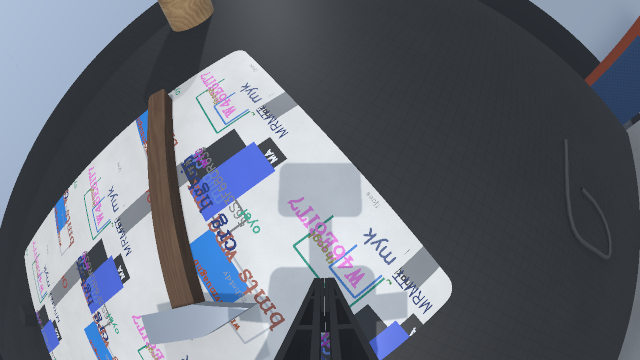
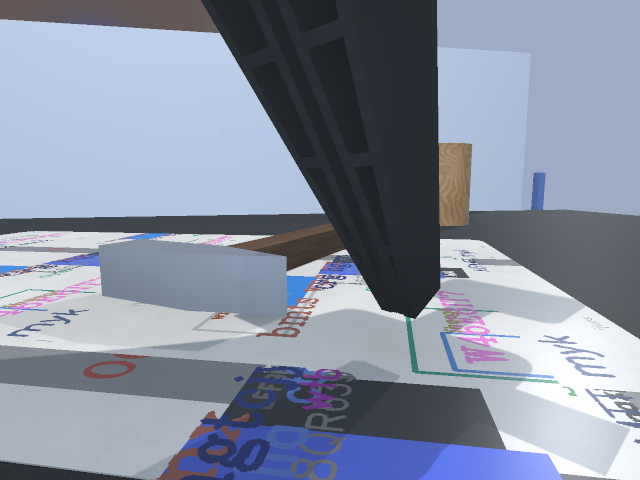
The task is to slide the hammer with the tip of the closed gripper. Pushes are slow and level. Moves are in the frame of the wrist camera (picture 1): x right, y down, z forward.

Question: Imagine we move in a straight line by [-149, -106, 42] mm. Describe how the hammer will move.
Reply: It slides, and turns counterclockwise by about 10° (seen from above).
